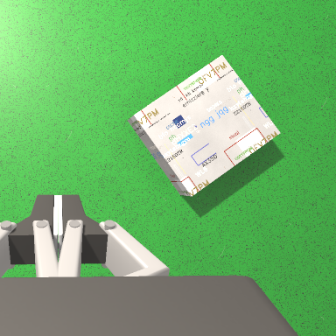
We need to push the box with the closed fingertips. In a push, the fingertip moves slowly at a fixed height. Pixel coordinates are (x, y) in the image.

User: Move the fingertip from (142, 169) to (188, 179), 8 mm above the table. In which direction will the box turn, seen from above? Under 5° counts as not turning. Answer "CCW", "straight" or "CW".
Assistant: CCW
